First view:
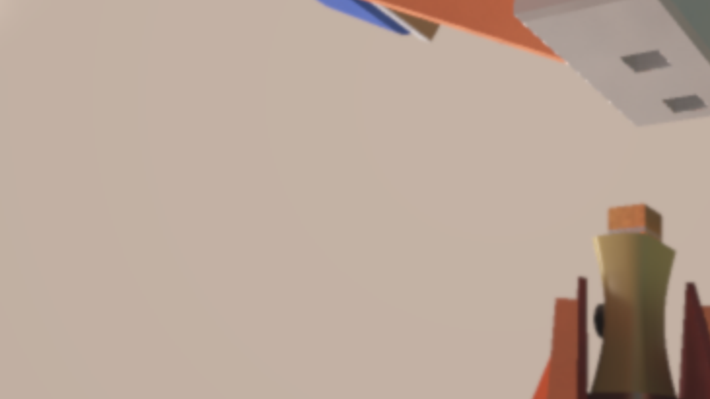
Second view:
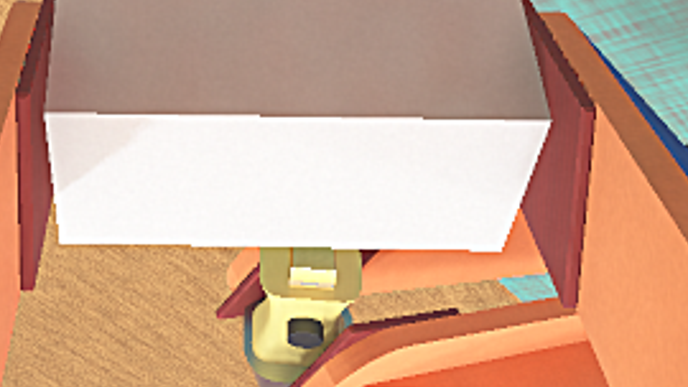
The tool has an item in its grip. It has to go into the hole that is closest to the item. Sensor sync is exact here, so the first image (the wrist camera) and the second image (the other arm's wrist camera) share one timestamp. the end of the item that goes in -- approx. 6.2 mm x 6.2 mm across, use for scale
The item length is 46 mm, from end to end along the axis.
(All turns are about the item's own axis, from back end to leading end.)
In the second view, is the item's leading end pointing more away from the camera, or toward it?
Toward
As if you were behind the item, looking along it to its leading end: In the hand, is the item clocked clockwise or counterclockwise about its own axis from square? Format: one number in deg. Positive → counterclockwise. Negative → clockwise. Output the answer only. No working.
30.6
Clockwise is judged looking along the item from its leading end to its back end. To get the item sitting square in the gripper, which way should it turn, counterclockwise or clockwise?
Counterclockwise
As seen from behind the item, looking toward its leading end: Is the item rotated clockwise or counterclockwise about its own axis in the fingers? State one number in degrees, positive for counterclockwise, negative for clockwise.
30.6
